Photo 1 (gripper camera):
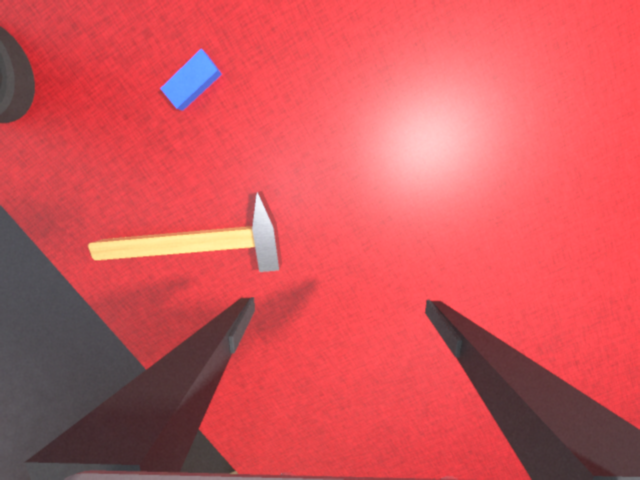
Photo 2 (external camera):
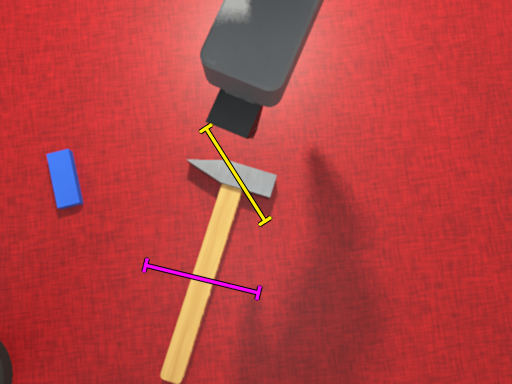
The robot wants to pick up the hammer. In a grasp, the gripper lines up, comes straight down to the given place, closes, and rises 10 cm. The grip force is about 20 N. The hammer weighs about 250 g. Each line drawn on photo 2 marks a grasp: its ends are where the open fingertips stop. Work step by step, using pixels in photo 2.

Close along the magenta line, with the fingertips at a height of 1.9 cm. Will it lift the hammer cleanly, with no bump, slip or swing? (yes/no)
Open fingertips: (145, 265) and (258, 292)
Way in: clear.
Between the pads: nothing. They close 0.3 cm short of it.
Answer: no
